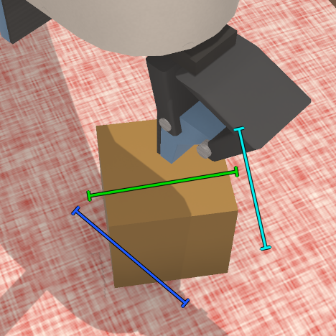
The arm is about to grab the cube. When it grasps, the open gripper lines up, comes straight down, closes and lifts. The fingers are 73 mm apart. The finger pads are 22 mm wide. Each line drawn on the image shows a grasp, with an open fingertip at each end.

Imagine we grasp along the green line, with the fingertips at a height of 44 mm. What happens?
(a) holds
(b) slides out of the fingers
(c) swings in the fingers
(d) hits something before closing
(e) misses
a
